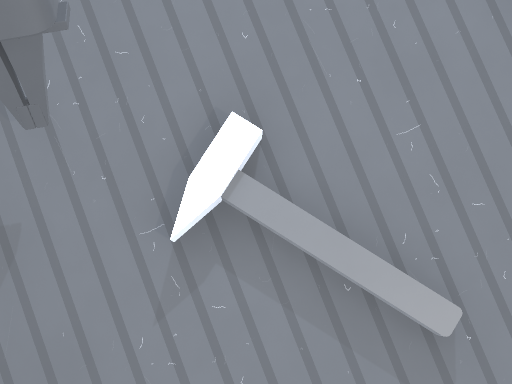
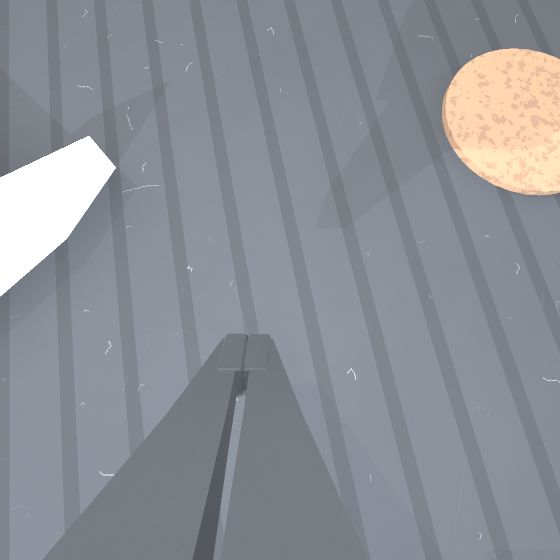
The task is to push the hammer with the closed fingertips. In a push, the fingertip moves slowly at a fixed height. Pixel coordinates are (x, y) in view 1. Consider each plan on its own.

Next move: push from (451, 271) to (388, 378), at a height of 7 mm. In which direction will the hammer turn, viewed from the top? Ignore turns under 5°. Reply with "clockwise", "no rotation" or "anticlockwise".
clockwise

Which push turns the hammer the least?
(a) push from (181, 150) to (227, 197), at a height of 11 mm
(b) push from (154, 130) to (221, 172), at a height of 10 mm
(b)

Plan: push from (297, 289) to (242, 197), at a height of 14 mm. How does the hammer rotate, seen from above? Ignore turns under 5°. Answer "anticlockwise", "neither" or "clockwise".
anticlockwise

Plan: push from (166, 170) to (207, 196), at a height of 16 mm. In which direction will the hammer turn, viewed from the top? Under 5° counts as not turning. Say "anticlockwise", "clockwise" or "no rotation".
anticlockwise

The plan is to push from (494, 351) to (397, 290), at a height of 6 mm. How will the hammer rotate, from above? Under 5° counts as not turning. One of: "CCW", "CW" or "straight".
straight

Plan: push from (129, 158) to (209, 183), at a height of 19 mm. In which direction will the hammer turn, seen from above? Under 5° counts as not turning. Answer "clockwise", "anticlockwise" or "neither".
anticlockwise

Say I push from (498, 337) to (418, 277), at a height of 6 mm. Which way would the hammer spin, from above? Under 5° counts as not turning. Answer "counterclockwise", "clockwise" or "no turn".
no turn
